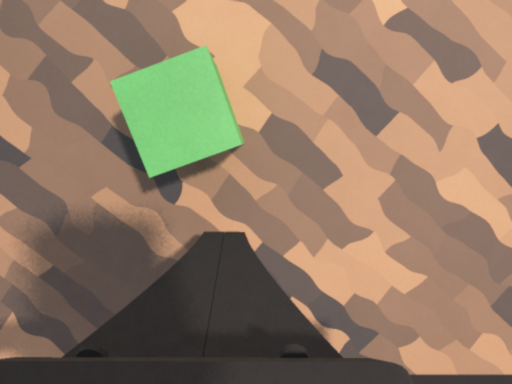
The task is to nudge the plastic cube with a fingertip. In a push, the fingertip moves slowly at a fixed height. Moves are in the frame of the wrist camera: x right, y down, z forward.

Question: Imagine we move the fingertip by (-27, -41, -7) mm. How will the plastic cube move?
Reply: It slides, and turns clockwise by about 50° (seen from above).

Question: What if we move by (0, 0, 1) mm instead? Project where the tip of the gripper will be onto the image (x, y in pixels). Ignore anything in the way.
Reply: (225, 242)

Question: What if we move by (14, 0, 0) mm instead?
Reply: (264, 242)

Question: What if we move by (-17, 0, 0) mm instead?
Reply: (177, 242)

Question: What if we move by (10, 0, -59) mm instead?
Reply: (250, 291)

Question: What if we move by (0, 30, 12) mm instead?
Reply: (227, 314)
